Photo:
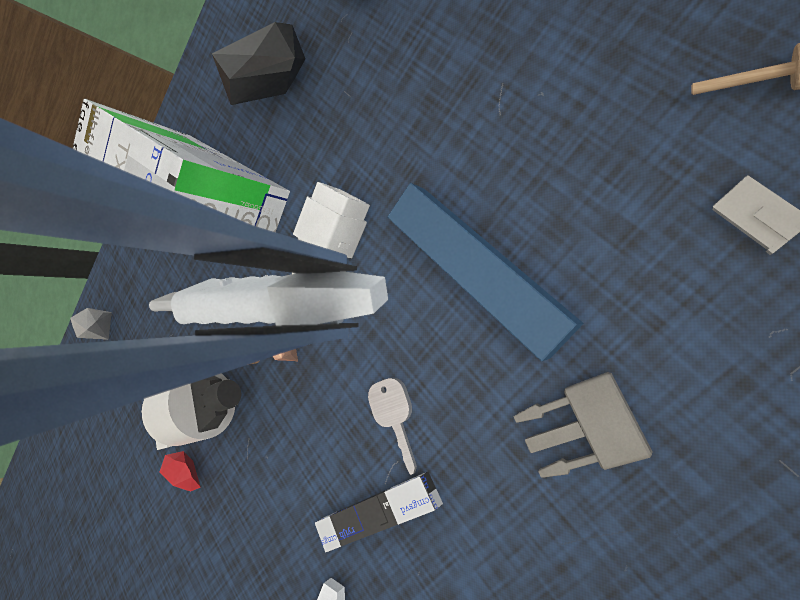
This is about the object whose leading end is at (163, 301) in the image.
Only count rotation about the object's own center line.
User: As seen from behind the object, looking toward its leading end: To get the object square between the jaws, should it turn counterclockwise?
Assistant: no
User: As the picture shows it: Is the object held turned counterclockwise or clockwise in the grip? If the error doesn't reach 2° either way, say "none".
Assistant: counterclockwise
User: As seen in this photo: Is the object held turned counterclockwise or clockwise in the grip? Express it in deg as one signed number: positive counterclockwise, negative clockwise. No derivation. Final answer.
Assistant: 19.9
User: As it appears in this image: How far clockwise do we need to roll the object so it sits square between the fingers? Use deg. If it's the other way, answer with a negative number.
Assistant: 19.9
